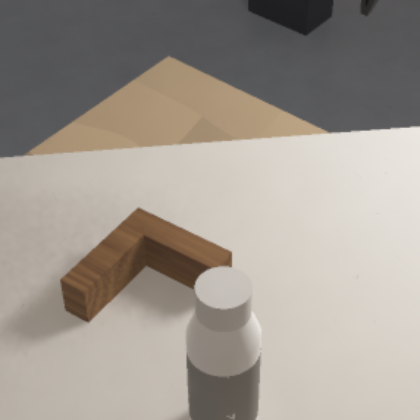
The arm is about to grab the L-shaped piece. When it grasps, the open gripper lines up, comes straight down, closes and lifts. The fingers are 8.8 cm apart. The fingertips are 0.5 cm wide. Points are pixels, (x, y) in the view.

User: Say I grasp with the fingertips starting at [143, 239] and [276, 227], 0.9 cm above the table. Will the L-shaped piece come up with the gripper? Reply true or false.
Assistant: false
